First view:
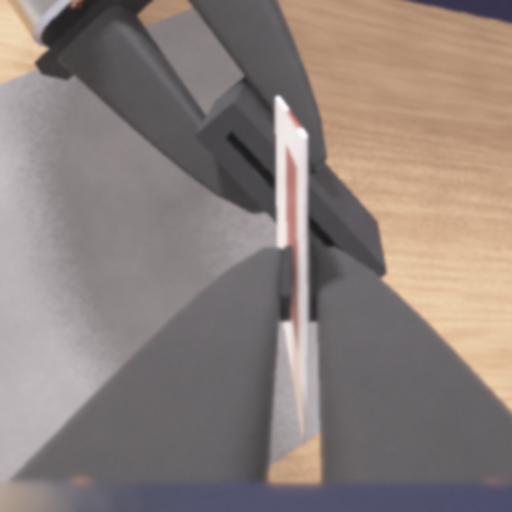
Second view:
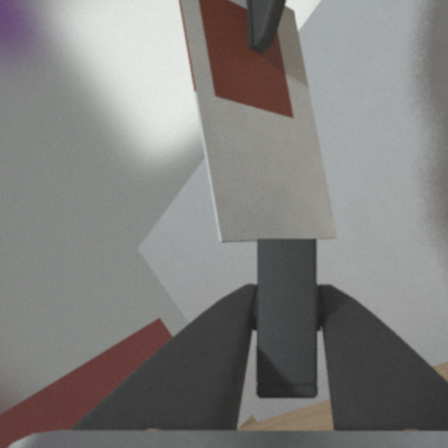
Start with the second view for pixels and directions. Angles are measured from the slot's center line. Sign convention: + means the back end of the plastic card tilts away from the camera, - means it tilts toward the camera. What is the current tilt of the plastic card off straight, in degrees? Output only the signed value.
-3

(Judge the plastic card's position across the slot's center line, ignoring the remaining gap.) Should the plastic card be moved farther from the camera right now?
Yes

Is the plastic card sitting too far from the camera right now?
No

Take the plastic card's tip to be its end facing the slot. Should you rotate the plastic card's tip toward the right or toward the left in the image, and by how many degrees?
Toward the left, 10°

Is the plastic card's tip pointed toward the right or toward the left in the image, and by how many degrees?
Toward the right, 10°
